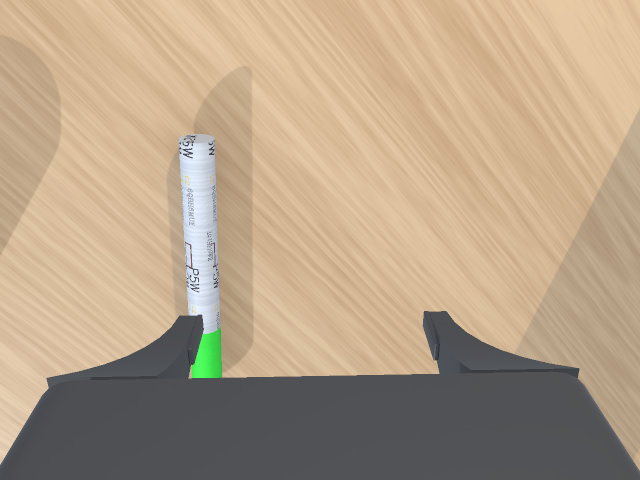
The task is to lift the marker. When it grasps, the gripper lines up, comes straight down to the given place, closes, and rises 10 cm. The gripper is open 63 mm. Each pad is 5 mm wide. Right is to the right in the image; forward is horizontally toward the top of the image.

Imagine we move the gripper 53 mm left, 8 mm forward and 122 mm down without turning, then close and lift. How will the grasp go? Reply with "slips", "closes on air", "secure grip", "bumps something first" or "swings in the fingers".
secure grip

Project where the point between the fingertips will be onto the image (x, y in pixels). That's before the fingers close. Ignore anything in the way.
(196, 162)

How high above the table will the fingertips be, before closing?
8 mm

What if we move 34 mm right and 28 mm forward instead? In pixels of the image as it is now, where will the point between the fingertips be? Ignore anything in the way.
(439, 228)

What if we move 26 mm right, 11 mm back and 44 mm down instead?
(384, 279)

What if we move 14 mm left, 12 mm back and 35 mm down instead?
(271, 294)

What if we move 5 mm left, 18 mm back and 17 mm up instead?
(294, 409)
